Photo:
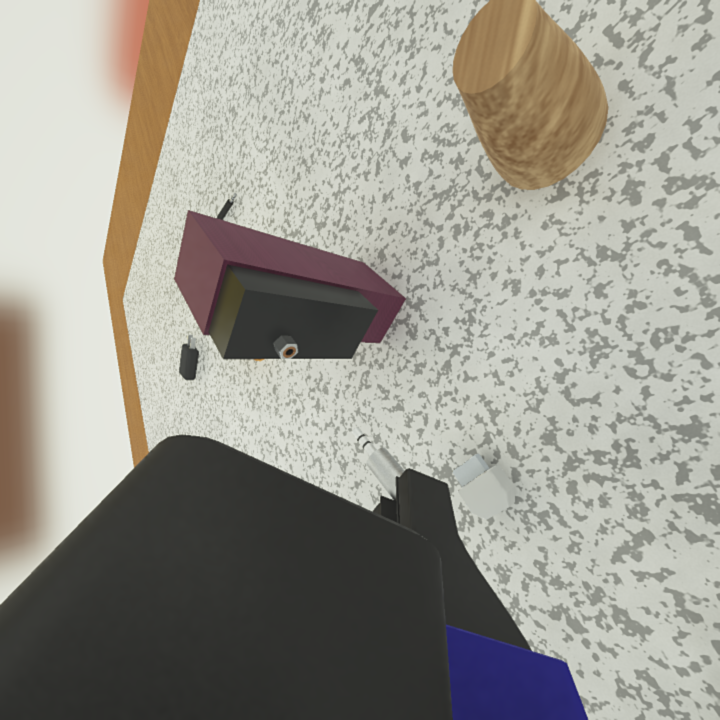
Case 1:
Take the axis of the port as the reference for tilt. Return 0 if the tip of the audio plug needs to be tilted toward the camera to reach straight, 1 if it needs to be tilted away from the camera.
0
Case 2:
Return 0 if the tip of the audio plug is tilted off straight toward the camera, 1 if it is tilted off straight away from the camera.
1
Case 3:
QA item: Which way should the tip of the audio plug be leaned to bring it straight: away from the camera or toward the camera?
The tip should be leaned 7° toward the camera.
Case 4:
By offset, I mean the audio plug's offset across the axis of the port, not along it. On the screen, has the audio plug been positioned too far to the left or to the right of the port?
It has been positioned too far to the right.
